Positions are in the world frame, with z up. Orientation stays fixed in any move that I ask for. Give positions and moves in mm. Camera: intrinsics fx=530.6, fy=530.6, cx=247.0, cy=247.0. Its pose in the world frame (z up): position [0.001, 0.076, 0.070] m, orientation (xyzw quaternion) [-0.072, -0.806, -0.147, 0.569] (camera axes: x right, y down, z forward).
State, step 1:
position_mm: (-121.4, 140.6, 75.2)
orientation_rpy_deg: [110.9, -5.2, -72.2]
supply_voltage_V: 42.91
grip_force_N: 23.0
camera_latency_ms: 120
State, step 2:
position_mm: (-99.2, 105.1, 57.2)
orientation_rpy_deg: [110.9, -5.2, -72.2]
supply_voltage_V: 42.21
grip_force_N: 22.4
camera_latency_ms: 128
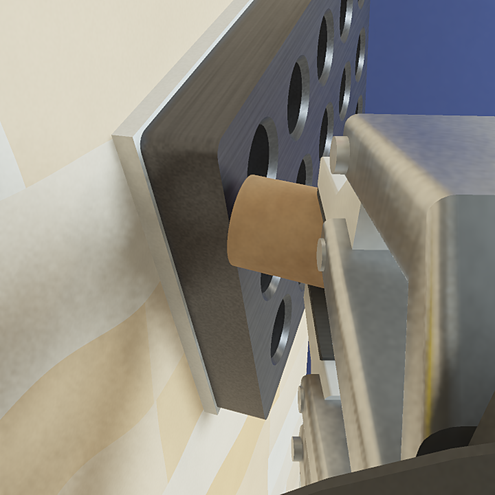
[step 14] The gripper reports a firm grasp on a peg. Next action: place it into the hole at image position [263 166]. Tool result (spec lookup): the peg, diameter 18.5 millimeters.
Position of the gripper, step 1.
(-121.4, 140.6, 75.2)
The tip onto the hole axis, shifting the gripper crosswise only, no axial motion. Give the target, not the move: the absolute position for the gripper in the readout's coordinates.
(-118.7, 97.4, 57.2)
